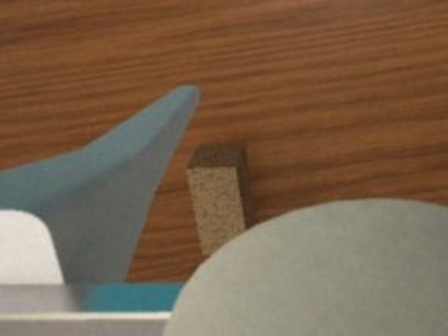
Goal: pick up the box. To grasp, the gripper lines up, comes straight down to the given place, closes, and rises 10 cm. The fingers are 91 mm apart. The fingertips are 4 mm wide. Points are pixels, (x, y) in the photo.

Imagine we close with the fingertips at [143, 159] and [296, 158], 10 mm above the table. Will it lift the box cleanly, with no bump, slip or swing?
Yes
